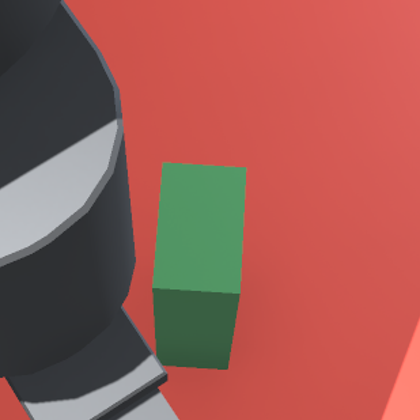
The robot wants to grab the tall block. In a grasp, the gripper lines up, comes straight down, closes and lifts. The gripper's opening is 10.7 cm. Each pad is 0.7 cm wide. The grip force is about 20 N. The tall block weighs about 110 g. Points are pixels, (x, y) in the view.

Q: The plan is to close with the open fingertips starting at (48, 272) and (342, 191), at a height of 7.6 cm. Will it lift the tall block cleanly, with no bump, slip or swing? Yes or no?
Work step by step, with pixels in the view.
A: Way in: clear.
The fingers overlap it by 2.2 cm from their tips.
Width at the pads: 3.1 cm
Once gripped, the pads press on it about 15° from head-on.
Weight: about 110 g
Center of mass: (197, 274), 0.7 cm horizontally from the middle of where it's gripped
The pads can hold that.
Answer: Yes
